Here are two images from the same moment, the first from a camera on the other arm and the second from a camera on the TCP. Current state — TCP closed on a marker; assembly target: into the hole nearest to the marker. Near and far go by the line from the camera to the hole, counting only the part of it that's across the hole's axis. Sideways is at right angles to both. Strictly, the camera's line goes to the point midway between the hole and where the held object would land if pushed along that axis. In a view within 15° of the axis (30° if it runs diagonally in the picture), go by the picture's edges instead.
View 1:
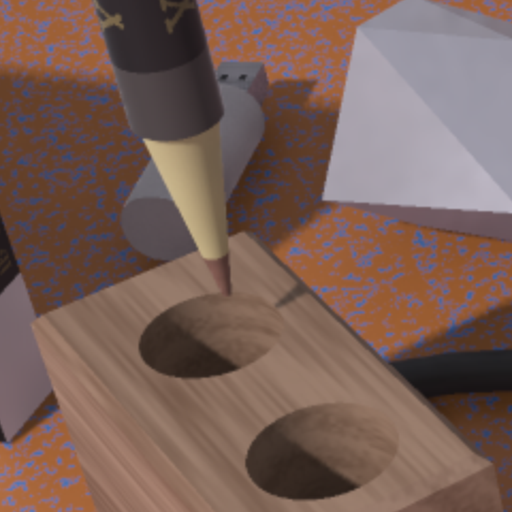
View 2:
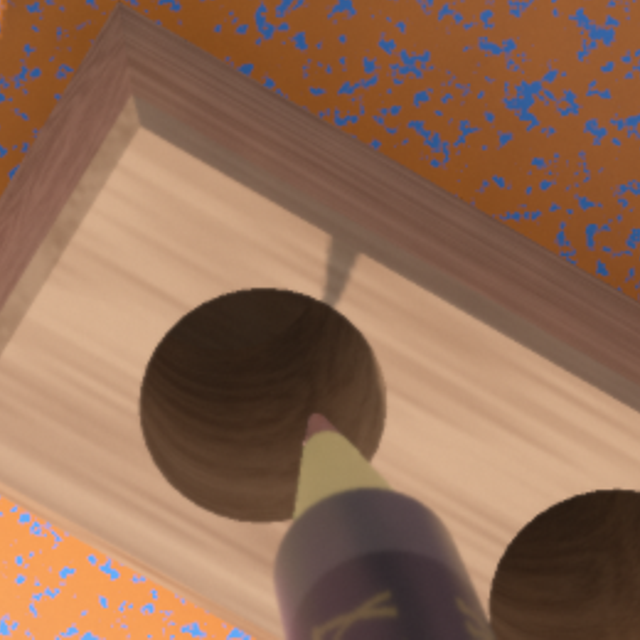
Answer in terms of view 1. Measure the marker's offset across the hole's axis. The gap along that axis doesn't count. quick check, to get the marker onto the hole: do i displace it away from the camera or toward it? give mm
away from the camera, 1.3 mm
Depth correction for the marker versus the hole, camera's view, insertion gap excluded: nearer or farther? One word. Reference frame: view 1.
farther
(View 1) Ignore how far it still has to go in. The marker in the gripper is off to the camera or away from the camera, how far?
To the camera, 1.3 mm.
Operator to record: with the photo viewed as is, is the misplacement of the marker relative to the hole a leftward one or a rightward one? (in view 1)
Rightward
